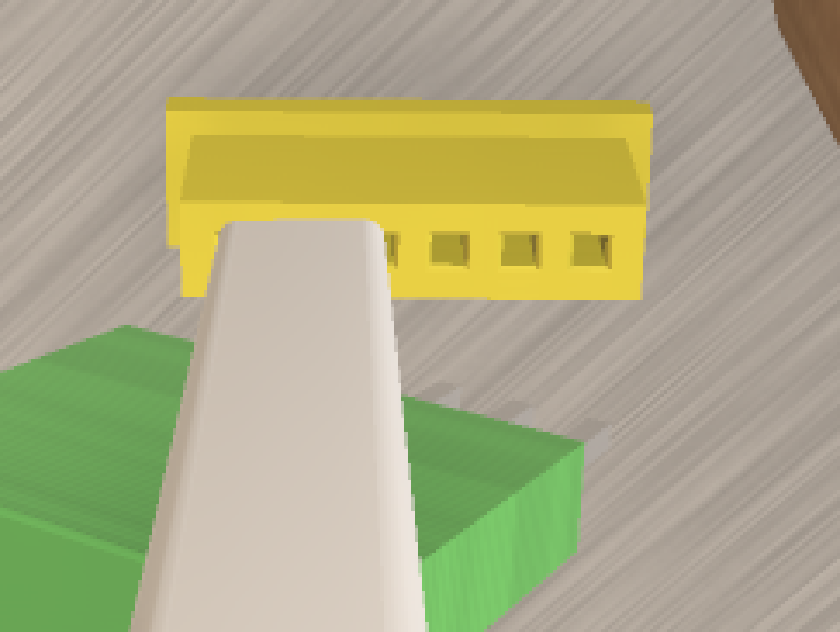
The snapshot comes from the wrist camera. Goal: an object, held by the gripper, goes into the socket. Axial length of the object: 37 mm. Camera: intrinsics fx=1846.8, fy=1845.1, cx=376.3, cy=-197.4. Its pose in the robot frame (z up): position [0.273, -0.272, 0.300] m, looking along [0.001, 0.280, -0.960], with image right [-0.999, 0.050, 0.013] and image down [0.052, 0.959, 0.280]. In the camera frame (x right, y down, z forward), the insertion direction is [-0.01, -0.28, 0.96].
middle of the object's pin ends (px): (414, 386)
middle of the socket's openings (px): (412, 251)
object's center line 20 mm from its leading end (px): (241, 482)
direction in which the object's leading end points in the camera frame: [0.49, 0.02, 0.87]
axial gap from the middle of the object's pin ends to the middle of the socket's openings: 14 mm
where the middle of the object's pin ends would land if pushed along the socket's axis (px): (407, 269)
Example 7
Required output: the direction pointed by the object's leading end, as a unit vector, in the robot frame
[-0.49, 0.28, -0.83]
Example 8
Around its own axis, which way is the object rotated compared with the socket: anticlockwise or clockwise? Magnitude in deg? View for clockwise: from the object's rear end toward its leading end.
0.9° anticlockwise
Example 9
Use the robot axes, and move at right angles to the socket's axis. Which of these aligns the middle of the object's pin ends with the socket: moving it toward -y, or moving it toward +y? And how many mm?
1 mm -y
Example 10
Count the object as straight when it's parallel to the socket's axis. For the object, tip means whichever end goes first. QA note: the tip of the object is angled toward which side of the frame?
Right
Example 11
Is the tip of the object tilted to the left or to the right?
The tip is tilted to the right.
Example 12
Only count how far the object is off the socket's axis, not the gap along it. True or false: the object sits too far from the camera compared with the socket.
True
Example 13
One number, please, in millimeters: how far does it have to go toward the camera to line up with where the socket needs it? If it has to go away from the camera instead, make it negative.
+1 mm
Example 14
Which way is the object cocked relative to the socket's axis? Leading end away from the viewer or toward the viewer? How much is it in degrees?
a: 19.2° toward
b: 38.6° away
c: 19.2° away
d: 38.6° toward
c
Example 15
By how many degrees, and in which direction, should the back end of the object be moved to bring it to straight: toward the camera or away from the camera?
19.2°, away from the camera
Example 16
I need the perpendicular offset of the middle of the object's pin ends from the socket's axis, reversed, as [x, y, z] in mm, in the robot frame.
[-0.4, -1.4, 0.0]
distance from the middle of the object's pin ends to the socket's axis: 1 mm
